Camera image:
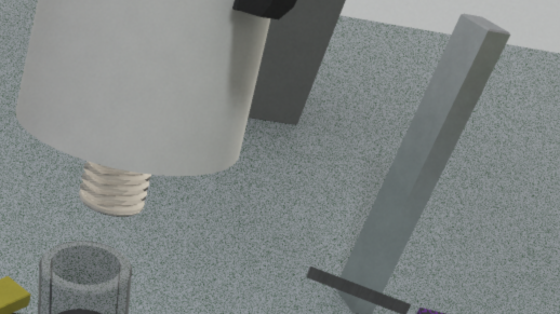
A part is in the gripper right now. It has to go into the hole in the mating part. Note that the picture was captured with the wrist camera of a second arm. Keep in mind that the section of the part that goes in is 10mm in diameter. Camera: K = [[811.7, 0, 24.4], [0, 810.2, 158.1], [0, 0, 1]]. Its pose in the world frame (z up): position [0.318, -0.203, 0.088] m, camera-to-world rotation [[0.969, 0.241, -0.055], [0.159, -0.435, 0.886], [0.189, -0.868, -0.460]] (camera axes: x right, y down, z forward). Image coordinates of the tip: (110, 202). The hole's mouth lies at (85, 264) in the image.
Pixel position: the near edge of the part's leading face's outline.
(110, 216)
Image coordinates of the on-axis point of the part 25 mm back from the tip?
(146, 37)
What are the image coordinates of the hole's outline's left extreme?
(50, 261)
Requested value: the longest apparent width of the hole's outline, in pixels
70 px
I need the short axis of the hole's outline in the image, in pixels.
39 px
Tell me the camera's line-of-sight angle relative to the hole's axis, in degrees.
56.3 deg
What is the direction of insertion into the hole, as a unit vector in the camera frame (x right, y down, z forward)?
[-0.01, 0.90, 0.44]
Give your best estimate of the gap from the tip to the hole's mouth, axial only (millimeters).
11.9 mm
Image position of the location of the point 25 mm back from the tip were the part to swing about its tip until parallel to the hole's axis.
(121, 38)
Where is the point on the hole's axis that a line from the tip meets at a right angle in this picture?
(89, 197)
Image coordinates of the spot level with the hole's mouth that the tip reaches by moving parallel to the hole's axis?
(106, 270)
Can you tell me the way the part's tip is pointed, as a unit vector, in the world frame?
[0.05, -0.08, -1.00]
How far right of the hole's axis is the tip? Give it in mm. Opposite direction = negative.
3.2
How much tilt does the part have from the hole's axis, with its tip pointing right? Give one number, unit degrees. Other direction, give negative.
-7.6
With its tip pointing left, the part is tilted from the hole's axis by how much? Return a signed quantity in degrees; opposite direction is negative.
7.6
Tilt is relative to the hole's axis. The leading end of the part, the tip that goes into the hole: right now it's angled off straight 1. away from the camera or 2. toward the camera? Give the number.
2
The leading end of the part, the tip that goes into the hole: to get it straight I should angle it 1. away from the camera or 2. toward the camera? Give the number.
1
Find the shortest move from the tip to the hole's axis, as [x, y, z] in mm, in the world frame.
[-3.2, 1.0, -0.6]
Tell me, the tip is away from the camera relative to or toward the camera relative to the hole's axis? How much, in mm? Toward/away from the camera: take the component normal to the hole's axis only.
toward, 1.2 mm
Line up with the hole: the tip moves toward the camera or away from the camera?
away
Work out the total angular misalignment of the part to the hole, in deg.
8.8 deg
